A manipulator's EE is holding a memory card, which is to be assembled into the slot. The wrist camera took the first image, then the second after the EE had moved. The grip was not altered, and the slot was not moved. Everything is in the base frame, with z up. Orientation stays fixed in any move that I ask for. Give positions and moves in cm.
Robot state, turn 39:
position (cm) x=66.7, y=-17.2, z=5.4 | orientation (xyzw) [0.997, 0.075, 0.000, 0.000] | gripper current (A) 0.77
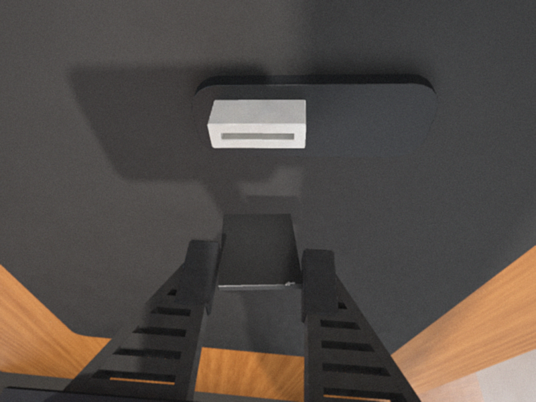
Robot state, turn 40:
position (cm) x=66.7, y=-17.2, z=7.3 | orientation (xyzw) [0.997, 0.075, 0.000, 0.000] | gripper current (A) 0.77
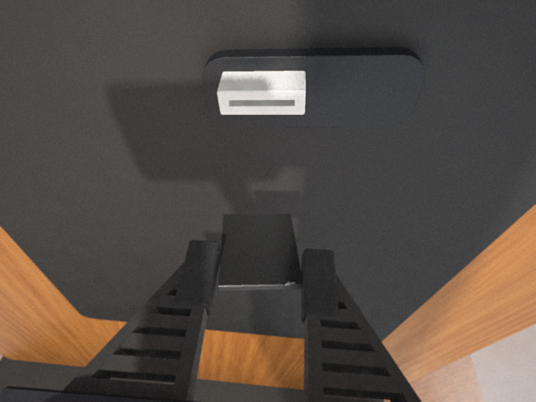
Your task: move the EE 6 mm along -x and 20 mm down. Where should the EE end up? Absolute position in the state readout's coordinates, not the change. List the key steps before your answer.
Now at x=66.7, y=-17.2, z=7.3
Move by x=-0.6, y=0.0, z=-2.0
x: 66.7 - 0.6 = 66.1
y: -17.2 + 0.0 = -17.2
z: 7.3 - 2.0 = 5.3
Final answer: x=66.1, y=-17.2, z=5.3
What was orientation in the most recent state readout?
[0.997, 0.075, 0.000, 0.000]
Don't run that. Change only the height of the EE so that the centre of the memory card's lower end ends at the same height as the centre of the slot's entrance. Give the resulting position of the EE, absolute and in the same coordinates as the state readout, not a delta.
x=66.7, y=-17.2, z=3.9
